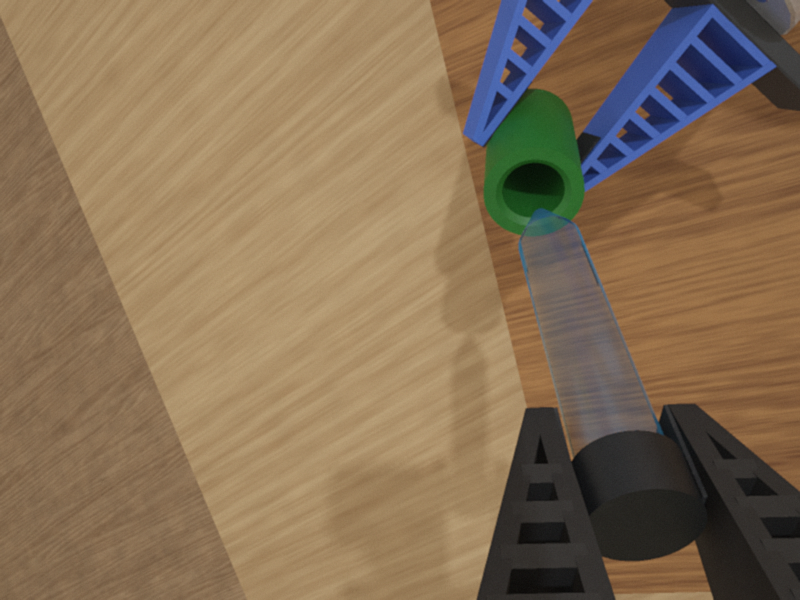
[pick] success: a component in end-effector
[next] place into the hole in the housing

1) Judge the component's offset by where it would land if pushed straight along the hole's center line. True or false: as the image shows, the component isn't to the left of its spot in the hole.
True

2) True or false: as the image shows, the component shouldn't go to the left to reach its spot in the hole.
False

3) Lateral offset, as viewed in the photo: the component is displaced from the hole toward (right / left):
Right

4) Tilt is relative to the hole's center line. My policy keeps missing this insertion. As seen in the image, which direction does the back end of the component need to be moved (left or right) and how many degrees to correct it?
Left, 7 degrees

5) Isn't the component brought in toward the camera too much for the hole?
Yes

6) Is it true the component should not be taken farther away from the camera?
No
